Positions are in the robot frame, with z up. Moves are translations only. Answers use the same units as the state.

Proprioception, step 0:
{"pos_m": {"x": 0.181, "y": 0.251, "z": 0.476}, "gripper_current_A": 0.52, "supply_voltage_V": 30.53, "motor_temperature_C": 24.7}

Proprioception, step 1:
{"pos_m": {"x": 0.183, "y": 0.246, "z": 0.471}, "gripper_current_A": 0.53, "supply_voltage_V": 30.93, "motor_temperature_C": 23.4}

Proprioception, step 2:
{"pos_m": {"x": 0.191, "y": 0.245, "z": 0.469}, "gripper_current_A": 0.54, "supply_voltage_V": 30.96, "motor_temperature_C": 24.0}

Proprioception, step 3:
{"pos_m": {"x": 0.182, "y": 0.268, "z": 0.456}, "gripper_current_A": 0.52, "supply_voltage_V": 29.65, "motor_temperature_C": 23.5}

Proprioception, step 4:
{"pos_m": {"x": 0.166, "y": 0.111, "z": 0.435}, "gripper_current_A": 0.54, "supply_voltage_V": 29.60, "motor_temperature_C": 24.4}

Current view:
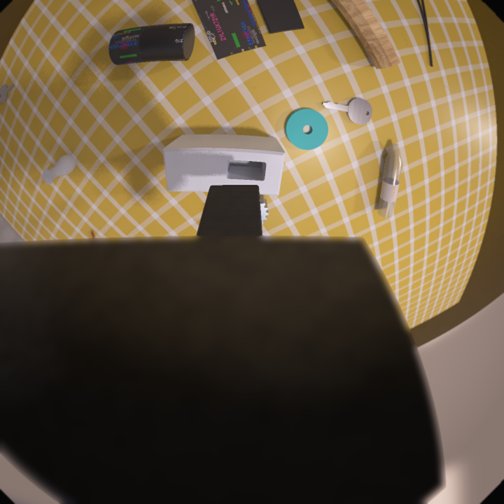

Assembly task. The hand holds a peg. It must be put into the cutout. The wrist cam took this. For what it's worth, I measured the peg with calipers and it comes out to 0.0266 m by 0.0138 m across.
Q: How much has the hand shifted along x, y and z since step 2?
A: {"x": -0.025, "y": -0.134, "z": -0.034}
